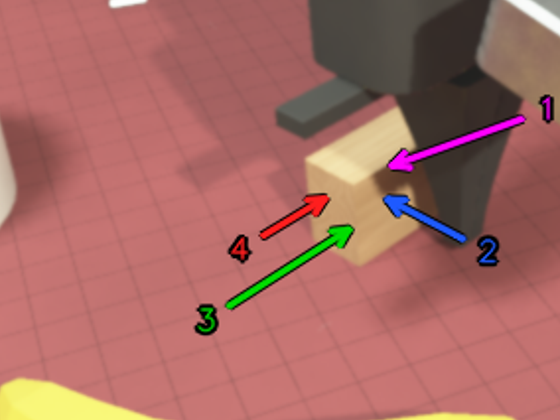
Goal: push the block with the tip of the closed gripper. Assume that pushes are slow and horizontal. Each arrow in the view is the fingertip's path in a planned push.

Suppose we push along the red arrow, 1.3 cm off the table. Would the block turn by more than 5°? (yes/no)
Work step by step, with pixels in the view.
The push goes from (263, 235) to (324, 198).
In the view, it goes mostly right.
The center of mass is at (384, 180). Projected to the push's height, it's at (385, 186).
The push's line passes above the center of mass.
Pushing right, above the center of mass, turns it clockwise.
Answer: yes
